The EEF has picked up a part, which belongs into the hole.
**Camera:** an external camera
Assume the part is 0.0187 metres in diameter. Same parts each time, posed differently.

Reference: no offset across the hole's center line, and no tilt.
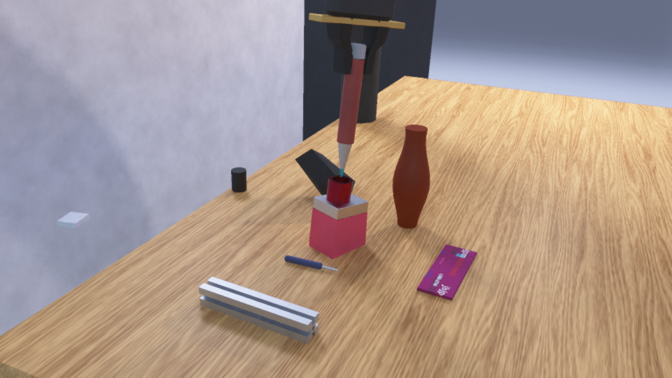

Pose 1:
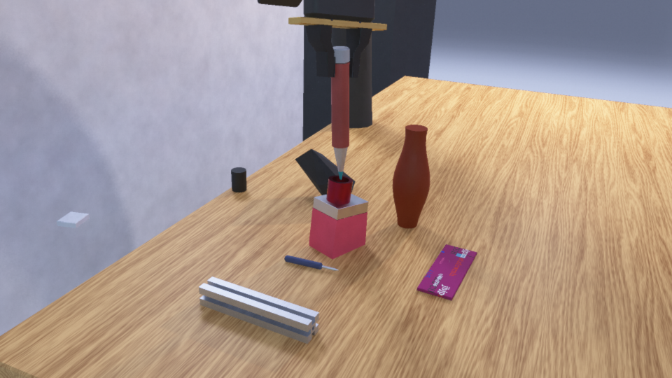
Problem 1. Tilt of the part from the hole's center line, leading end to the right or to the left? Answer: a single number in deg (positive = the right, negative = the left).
7
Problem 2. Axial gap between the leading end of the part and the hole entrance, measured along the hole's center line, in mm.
0 mm

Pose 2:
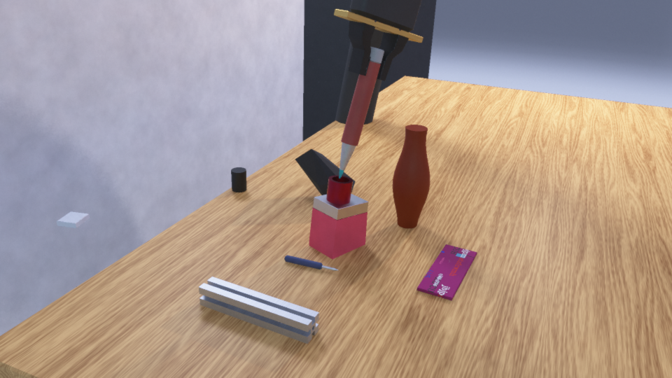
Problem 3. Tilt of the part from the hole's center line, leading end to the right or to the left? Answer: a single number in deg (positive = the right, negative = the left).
-8
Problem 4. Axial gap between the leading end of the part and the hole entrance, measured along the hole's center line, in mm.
3 mm

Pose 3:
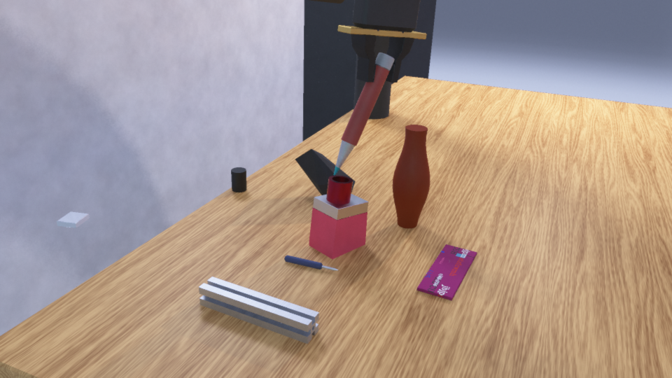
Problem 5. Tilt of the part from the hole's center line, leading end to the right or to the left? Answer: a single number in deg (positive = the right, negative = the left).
-17
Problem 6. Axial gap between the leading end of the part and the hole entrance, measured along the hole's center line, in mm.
0 mm

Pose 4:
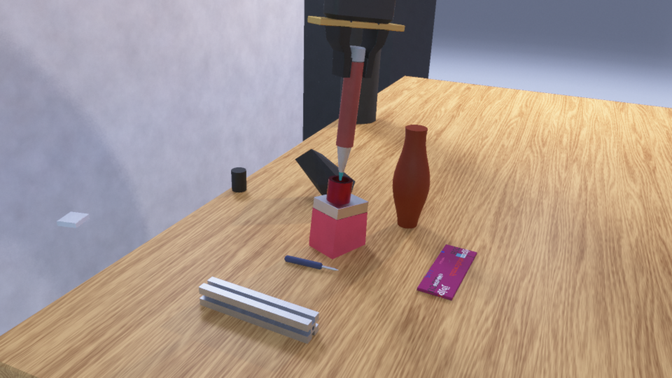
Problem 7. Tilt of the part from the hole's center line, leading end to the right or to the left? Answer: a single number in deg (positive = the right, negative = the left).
0
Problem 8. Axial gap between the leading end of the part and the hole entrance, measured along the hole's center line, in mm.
1 mm

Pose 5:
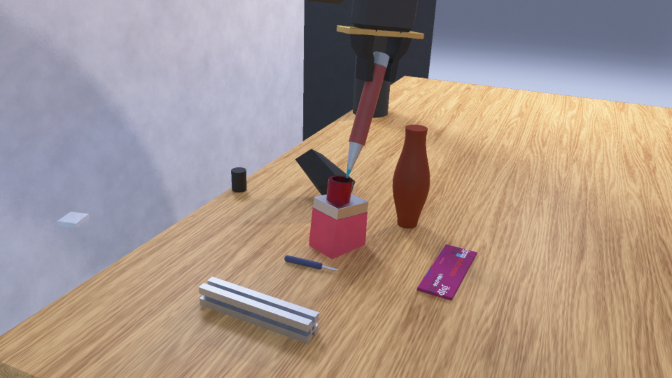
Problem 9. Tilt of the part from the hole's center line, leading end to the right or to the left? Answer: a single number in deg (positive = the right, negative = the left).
-9
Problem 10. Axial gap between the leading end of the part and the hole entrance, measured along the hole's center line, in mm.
0 mm

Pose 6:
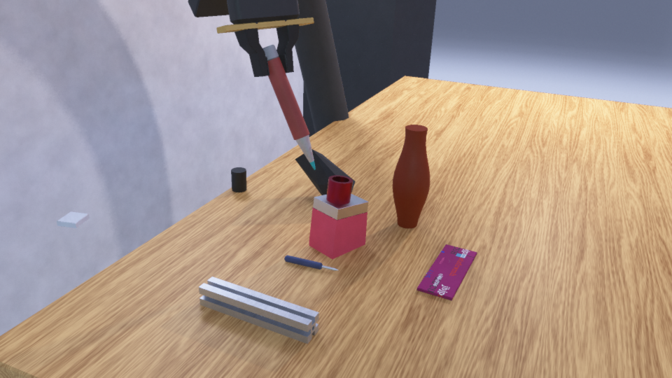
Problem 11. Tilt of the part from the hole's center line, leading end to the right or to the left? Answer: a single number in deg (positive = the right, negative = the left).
28
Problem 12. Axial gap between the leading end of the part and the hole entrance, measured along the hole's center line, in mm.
3 mm

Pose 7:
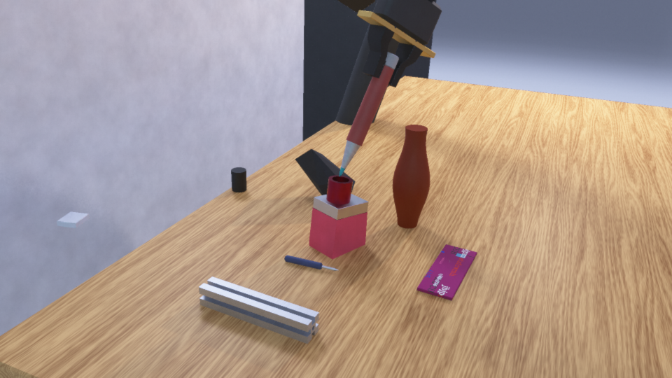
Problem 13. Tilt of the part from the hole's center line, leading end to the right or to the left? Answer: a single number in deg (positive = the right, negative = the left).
-16
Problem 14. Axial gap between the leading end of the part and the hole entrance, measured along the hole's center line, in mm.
3 mm
